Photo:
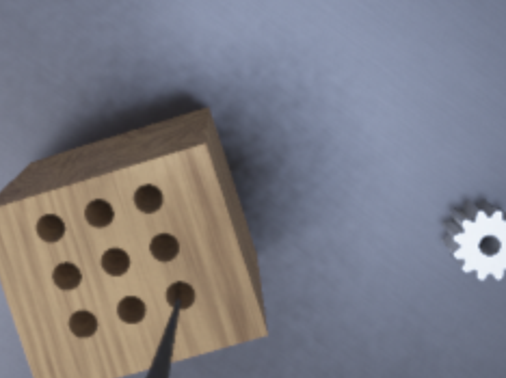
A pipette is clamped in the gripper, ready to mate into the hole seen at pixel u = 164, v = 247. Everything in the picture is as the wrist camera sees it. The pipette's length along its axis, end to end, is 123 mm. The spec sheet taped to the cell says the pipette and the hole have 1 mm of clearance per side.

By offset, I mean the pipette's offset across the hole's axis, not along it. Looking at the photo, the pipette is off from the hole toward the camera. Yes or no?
Yes
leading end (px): x=178, y=301
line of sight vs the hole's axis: 19°
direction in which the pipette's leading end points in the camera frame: [0.13, -0.12, 0.98]
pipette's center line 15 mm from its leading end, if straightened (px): x=174, y=334
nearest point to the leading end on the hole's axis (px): x=151, y=309
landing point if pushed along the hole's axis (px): x=186, y=241
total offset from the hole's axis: 5.7 mm
